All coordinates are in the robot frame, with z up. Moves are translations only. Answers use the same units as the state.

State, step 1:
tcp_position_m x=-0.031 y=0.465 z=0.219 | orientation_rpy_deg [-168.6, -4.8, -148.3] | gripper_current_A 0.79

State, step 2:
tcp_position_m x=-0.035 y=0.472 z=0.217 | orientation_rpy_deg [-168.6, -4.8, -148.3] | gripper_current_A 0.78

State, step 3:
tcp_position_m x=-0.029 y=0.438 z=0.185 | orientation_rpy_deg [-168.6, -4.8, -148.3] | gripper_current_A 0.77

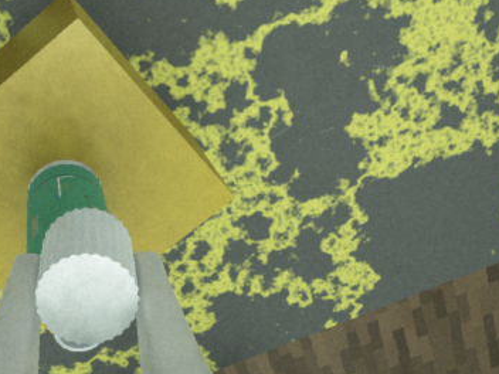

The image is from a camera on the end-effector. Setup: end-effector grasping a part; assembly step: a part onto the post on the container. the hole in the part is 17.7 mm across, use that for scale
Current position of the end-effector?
x=-0.029 y=0.438 z=0.185

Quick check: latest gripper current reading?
0.77 A

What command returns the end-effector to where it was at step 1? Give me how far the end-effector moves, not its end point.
x=-0.002 y=0.027 z=0.034

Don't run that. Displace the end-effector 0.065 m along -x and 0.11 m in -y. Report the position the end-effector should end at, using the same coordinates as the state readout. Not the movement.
x=-0.094 y=0.328 z=0.185
